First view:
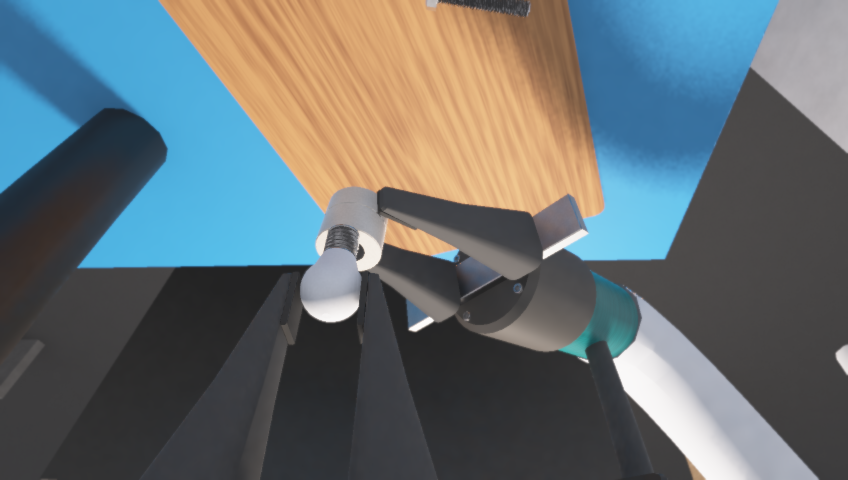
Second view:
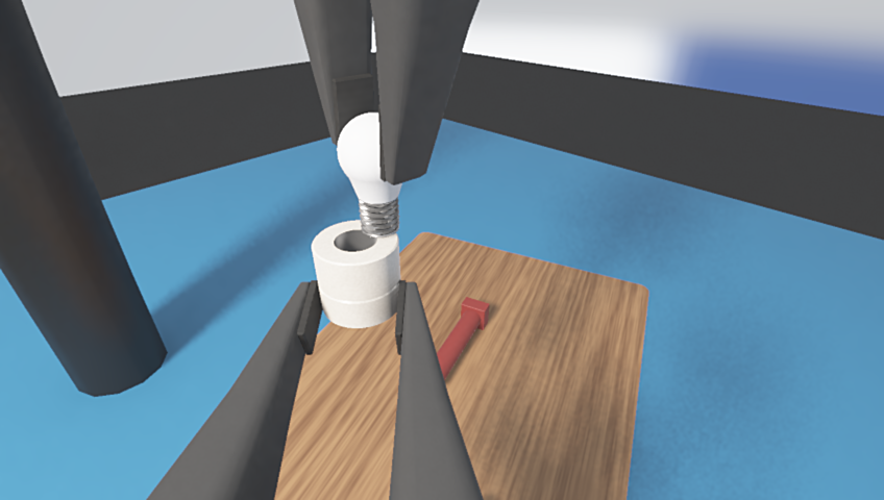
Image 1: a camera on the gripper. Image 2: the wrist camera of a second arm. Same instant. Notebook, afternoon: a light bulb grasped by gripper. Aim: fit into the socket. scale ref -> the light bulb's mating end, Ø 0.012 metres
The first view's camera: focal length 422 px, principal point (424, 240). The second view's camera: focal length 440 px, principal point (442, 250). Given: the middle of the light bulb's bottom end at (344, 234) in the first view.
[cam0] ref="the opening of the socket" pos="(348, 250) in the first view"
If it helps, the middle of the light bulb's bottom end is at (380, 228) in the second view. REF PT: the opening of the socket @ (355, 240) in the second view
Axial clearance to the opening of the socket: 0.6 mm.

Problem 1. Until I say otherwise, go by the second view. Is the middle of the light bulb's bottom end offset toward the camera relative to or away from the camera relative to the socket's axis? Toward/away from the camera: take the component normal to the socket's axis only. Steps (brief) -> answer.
The second view: leading end at (380, 228), socket at (355, 240)
The first view: leading end at (344, 234), socket at (348, 250)
Let g be the gap along the axis, d the offset away from the second view's camera, and s the offset to the right in the second view
s ≈ 7.8 mm
In the second view it looks 2.9 mm out along the axis: 0.86 g + 0.51 d - 0.02 s = 2.9
In the first view it looks -2.9 mm across the axis (right is positive): -0.97 d + 0.23 s = -2.9
Solving: g = 0.7 mm, d = 4.8 mm
=> Away
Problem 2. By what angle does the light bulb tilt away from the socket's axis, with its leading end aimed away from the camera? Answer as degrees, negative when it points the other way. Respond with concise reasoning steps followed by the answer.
If it were straight, the light bulb would be seen about 60° from end-on
It's seen about 57° from end-on
Its back end leans 60 - 57 = 3° toward the camera, so its leading end points away from the camera
=> 3
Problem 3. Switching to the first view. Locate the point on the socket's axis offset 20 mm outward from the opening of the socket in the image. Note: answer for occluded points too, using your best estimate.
(336, 292)
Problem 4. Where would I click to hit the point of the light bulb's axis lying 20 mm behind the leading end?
(335, 277)
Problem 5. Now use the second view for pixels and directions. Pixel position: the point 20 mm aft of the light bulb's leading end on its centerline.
(376, 168)
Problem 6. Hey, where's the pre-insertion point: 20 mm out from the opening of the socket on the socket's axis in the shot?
(348, 177)
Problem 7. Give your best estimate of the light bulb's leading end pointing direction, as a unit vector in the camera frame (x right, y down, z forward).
[-0.02, 0.81, 0.58]
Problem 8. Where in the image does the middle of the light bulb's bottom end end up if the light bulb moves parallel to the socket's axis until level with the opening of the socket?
(380, 230)
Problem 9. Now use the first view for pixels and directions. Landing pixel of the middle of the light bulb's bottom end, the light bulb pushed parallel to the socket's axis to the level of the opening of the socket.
(344, 233)
